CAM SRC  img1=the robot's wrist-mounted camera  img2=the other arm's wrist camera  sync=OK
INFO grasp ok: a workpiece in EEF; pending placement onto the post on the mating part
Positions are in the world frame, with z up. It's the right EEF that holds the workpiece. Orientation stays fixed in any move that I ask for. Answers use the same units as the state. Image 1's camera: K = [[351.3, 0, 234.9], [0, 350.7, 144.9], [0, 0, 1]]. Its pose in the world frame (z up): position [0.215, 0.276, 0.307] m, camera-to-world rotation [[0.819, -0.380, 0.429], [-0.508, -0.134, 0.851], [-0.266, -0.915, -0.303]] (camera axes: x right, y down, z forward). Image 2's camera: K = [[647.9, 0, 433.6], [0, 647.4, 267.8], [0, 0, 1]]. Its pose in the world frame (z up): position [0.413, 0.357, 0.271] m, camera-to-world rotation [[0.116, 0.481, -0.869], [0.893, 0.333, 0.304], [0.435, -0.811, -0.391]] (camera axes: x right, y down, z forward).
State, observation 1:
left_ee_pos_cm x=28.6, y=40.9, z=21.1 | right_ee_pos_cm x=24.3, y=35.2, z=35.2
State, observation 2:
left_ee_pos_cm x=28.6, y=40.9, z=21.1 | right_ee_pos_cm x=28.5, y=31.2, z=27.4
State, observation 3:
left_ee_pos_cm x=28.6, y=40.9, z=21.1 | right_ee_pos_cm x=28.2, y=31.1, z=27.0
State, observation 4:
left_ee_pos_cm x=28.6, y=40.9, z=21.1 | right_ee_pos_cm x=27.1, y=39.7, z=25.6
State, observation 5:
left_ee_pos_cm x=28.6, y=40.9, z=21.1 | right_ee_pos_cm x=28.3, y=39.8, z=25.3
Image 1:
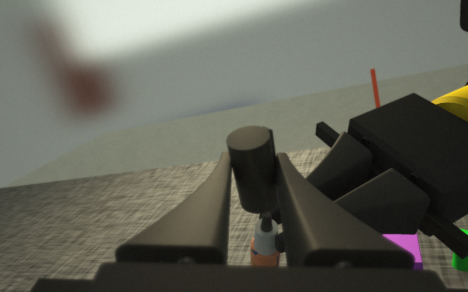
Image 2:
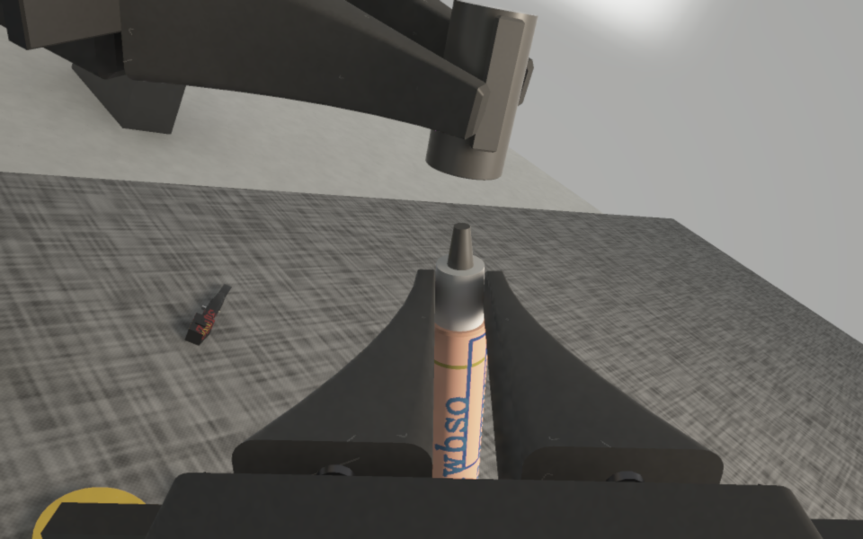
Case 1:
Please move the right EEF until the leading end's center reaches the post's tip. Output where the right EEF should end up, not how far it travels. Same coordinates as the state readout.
x=28.7, y=40.3, z=24.2
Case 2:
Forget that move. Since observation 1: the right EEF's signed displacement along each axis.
x=4.0, y=4.6, z=-9.9
